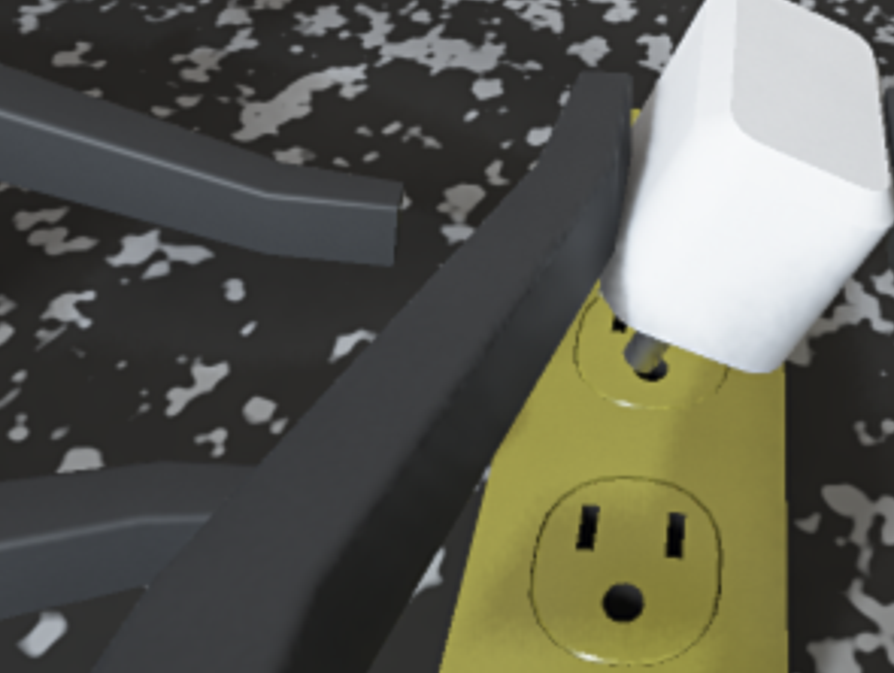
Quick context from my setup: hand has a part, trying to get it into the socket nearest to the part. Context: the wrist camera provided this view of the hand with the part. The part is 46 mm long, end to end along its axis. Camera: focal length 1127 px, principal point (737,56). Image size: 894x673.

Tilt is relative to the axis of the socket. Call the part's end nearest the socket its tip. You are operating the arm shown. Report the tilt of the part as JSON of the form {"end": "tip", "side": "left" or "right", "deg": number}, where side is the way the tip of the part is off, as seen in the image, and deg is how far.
{"end": "tip", "side": "left", "deg": 21.1}
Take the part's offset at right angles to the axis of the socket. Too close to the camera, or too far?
Too far.
